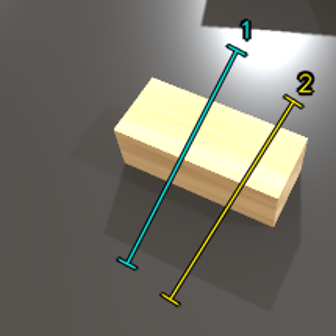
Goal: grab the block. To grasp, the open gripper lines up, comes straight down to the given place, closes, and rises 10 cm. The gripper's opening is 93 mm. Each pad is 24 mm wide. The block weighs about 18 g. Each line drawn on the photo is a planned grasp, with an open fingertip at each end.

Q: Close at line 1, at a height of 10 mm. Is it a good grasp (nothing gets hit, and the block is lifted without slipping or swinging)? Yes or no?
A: Yes
